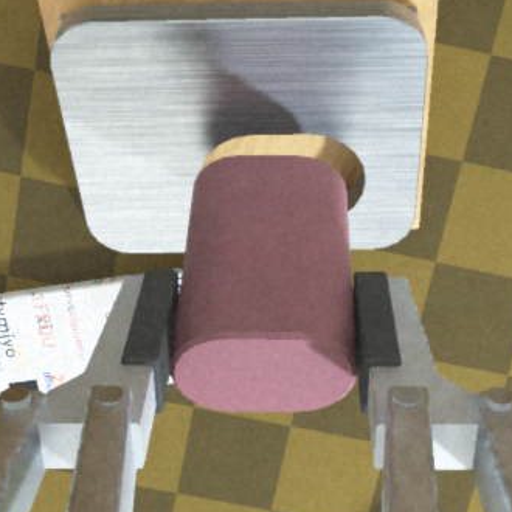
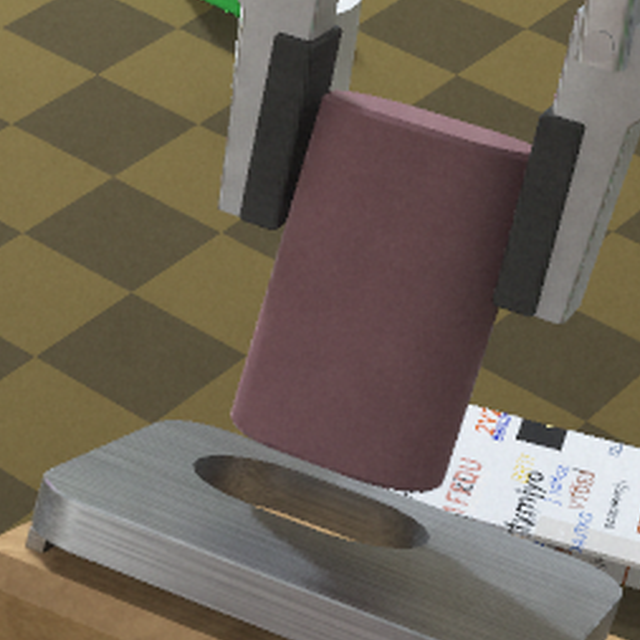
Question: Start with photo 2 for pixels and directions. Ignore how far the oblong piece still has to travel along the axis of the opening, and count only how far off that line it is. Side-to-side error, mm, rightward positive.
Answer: 1.5 mm
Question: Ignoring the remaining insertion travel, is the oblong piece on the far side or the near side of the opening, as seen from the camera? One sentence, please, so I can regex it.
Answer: It is on the near side.
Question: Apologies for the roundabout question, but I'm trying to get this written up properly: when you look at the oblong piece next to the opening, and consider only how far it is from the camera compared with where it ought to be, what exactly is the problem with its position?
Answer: It's too close to the camera
